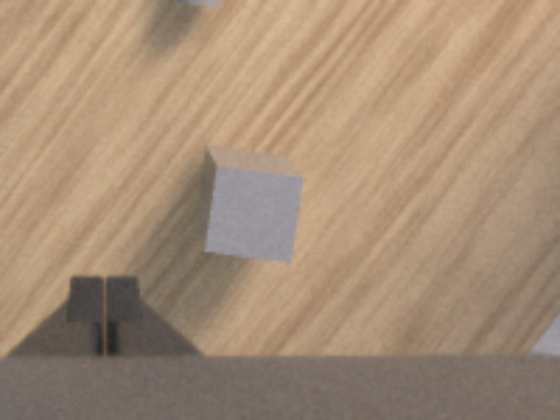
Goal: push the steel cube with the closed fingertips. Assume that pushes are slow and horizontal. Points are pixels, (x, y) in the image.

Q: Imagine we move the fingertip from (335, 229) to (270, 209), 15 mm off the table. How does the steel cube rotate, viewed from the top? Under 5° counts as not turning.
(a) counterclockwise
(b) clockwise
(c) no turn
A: c

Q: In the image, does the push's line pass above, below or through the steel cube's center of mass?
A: Through it

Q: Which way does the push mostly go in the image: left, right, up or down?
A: left
